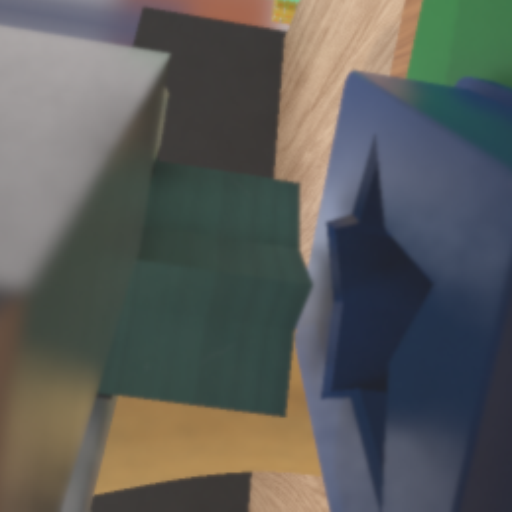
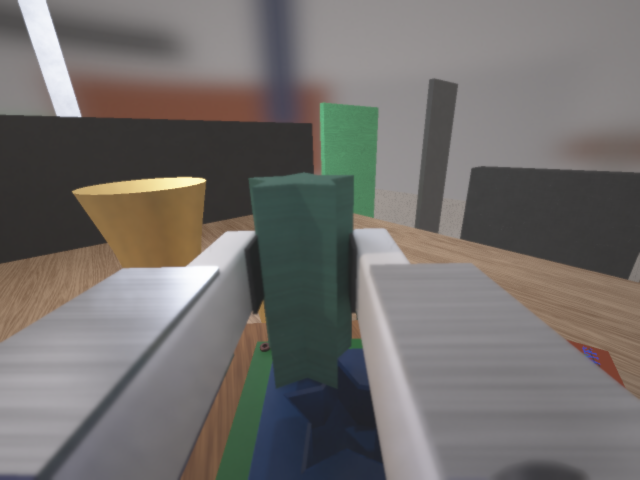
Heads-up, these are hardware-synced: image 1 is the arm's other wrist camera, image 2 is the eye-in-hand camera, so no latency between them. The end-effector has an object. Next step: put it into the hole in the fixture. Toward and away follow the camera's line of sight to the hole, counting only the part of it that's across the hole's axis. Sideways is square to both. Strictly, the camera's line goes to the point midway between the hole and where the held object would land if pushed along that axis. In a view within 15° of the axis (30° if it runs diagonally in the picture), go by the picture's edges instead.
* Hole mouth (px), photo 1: (359, 297)
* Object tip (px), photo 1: (286, 290)
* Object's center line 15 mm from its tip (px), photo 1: (193, 276)
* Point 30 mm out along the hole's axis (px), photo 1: (118, 261)
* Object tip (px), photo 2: (309, 356)
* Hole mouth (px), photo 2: (342, 410)
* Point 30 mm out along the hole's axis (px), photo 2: (342, 330)
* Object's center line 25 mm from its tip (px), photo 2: (305, 297)
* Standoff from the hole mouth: 5 mm
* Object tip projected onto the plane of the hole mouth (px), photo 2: (309, 367)
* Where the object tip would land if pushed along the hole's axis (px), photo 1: (317, 294)
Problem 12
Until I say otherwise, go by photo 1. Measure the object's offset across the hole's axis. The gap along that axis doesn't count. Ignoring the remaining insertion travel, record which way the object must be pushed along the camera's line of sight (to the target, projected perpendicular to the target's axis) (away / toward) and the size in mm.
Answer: Toward, 20 mm
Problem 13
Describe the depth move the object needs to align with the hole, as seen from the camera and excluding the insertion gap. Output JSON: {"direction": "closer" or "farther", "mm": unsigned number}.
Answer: {"direction": "closer", "mm": 20}
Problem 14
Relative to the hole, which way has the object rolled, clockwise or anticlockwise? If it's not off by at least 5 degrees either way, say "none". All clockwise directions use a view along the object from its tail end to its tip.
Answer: none
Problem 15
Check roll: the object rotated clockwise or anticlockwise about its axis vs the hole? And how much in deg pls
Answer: 2 degrees clockwise
